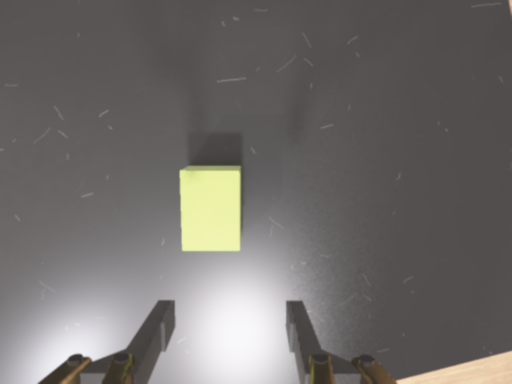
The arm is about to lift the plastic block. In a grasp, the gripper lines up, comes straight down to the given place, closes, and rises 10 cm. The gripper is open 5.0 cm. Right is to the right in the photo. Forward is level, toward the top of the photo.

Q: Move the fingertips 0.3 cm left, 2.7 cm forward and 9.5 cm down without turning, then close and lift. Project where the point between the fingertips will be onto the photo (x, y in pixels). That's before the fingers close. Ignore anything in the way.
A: [233, 210]

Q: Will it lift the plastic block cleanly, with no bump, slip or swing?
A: No.

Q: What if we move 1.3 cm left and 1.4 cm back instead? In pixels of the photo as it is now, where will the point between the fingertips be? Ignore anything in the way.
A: [203, 341]

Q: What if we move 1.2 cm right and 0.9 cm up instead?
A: [256, 322]

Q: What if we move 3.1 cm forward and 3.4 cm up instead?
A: [224, 277]

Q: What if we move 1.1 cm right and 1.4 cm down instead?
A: [254, 299]

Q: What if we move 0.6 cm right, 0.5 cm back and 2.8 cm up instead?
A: [242, 359]

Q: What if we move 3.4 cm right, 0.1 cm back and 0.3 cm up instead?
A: [306, 319]
